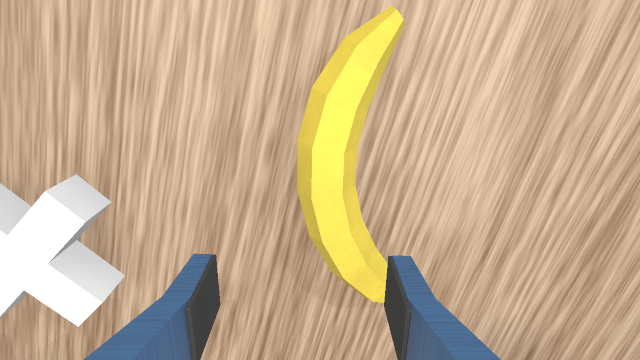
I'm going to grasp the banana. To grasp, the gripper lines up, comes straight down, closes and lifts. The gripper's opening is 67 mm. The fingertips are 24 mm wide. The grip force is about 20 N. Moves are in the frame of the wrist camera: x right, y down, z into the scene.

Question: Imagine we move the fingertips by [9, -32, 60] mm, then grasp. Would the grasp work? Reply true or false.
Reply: false
